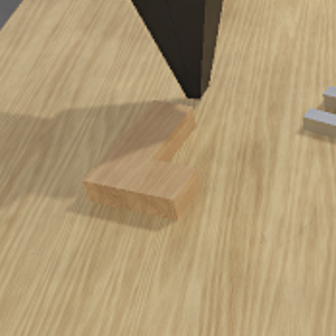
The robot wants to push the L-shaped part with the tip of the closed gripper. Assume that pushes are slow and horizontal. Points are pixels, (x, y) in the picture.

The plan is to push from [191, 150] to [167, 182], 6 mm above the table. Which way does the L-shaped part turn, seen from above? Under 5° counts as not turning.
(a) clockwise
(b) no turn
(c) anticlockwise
a
